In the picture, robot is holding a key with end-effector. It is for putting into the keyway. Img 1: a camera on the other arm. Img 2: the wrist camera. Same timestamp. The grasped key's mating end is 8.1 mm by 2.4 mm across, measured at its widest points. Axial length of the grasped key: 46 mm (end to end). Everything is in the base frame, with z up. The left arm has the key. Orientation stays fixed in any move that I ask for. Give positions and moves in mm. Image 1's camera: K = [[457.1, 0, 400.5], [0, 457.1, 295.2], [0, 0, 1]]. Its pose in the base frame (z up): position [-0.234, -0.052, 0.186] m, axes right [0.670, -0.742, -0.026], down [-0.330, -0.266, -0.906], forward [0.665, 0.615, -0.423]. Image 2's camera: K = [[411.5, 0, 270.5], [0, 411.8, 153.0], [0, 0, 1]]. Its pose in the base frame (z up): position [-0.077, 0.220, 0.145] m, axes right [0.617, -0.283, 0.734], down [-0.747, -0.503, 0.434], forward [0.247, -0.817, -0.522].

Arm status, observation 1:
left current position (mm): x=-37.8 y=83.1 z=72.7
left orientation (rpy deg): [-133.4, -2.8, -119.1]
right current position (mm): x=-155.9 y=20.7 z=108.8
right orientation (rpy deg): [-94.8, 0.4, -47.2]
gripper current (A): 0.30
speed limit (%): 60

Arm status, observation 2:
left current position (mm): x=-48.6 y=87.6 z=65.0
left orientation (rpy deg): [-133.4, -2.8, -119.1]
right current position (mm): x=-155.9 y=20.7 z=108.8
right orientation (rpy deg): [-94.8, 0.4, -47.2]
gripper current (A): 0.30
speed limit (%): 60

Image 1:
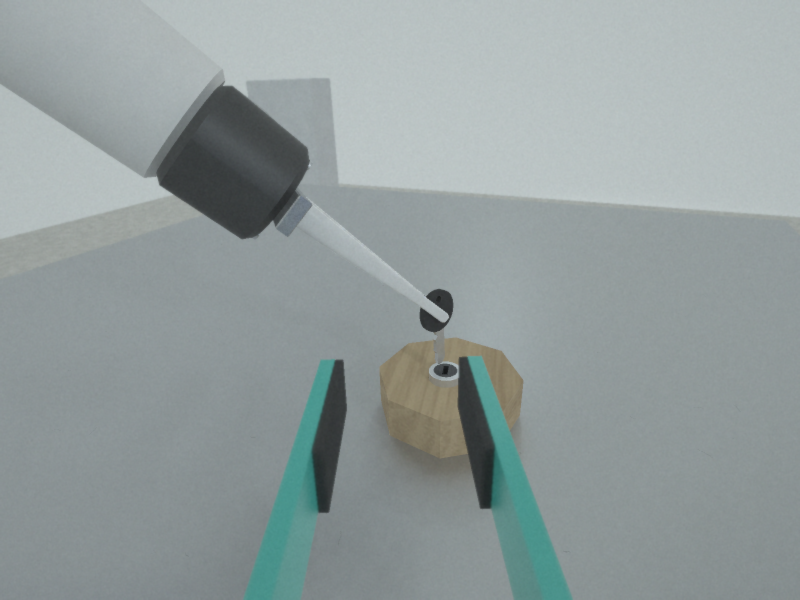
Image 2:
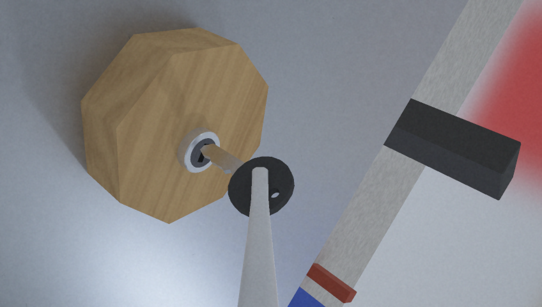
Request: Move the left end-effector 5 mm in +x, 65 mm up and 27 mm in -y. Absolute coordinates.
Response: x=-43.6 y=60.6 z=130.0

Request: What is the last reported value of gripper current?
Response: 0.30 A
